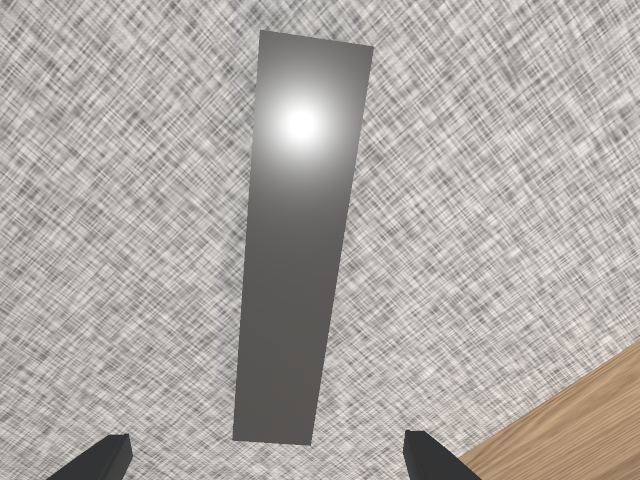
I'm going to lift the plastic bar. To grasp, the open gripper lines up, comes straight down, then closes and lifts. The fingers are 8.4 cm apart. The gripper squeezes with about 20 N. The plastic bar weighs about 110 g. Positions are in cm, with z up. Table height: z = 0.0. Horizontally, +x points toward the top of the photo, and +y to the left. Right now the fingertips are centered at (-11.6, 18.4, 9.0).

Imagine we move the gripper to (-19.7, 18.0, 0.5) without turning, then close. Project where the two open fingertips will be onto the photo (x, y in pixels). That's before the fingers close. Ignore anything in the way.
(220, 427) and (365, 425)

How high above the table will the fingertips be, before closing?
0.5 cm

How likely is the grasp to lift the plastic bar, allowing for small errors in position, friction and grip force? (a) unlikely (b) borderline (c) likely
c

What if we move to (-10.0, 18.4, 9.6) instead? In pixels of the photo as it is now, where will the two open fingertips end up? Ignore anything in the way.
(112, 420) and (412, 417)
